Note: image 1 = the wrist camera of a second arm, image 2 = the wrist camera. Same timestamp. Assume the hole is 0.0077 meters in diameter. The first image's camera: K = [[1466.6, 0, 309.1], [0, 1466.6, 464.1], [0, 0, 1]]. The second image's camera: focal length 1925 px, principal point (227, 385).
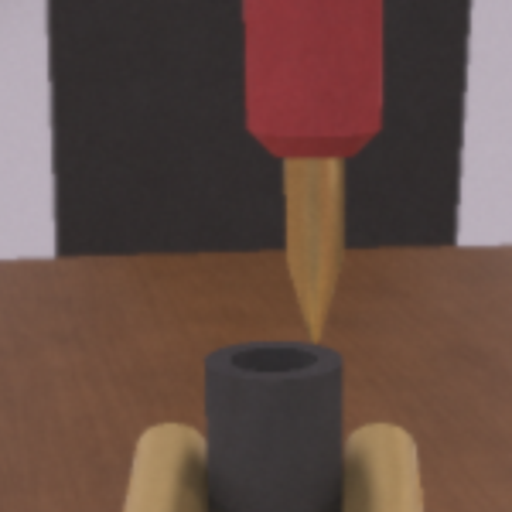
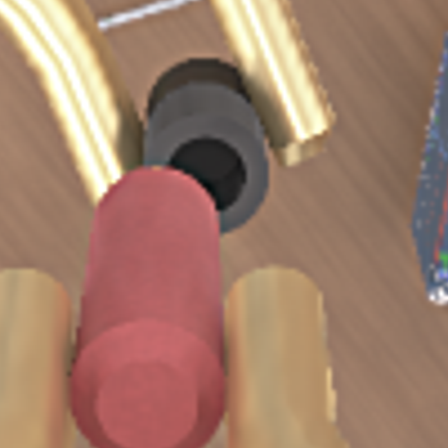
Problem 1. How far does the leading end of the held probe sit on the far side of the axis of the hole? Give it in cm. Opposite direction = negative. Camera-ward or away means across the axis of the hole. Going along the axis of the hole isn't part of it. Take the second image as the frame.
-0.14

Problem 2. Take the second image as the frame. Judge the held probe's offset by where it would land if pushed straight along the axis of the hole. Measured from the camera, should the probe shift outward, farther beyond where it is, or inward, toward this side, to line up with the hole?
Outward

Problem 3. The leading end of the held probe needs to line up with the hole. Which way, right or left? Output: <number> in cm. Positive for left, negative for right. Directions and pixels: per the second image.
-0.45

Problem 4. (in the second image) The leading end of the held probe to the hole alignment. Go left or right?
Right

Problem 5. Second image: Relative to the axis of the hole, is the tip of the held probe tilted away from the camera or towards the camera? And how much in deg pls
0 degrees
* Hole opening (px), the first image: (273, 359)
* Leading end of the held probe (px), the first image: (314, 341)
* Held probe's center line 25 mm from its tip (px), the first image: (313, 33)
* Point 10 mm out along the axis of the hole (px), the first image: (272, 245)
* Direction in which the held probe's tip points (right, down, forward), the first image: [0.01, 0.94, 0.35]
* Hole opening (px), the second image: (205, 176)
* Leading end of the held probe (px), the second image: (158, 169)
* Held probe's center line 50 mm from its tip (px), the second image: (149, 370)
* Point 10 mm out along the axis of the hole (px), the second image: (207, 207)
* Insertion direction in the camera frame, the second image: [-0.02, -0.39, 0.92]
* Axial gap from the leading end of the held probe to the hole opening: 0.25 cm
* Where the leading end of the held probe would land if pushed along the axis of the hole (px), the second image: (158, 162)
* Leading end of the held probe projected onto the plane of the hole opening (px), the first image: (315, 369)

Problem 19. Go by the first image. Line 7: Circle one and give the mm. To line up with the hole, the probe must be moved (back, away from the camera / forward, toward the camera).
Back, away from the camera, 3.1 mm

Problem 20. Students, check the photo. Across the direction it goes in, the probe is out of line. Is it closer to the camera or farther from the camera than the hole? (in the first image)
Closer
